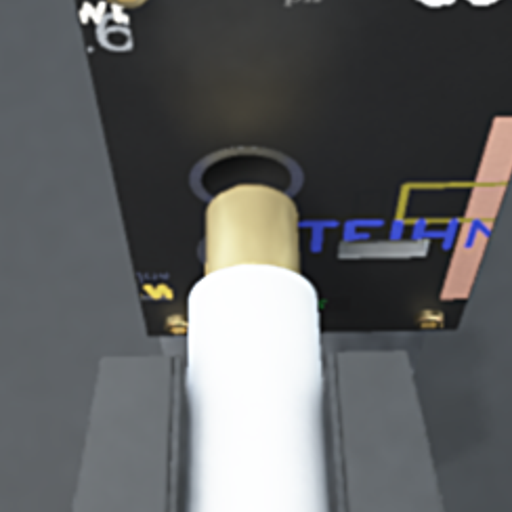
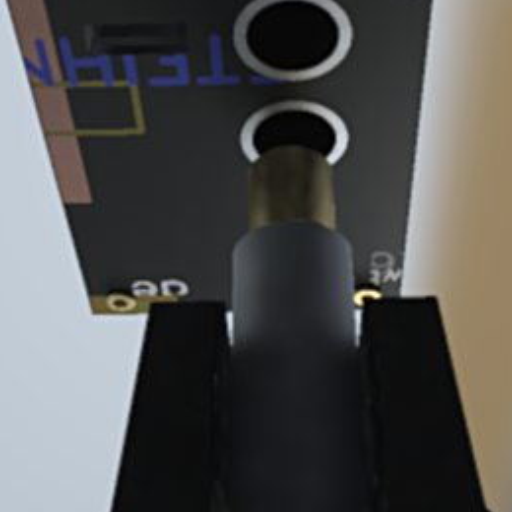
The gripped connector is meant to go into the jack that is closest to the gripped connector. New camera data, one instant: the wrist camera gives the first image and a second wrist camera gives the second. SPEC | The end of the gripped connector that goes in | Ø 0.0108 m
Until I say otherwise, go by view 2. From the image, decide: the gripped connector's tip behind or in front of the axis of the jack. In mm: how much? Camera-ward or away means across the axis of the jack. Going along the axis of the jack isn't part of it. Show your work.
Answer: View 2: leading end at (290, 163), jack at (294, 139)
View 1: leading end at (251, 203), jack at (246, 180)
Let g be the gap along the axis, d the offset away from view 2's camera, and s the offset to the right in view 2
s ≈ -0.6 mm
In view 2 it looks 3.1 mm out along the axis: 0.72 g + 0.7 d = 3.1
In view 1 it looks 2.9 mm out along the axis: 0.83 g - 0.56 d = 2.9
Solving: g = 3.8 mm, d = 0.5 mm
Final answer: 0.5 mm behind

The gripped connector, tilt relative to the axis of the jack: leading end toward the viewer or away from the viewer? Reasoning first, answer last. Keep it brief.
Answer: Leading end at (290, 163)
30 mm back along its center line: (295, 377)
If it were straight, that would be at (294, 365)
The difference has a component of 13.0 px away from the viewer
At about 4.83 px/mm, that's 13.0 / 4.83 = 2.7 mm
Its tail end leans asin(2.7 / 30) = 5° that way, so its leading end points toward the viewer
Final answer: toward
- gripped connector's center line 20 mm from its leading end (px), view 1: (254, 348)
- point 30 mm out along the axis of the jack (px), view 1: (250, 411)
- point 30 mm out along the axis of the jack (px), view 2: (299, 332)
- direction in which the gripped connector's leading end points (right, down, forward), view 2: [-0.02, -0.76, 0.65]
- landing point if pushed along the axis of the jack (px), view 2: (290, 142)
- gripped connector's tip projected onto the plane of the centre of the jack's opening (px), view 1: (250, 177)
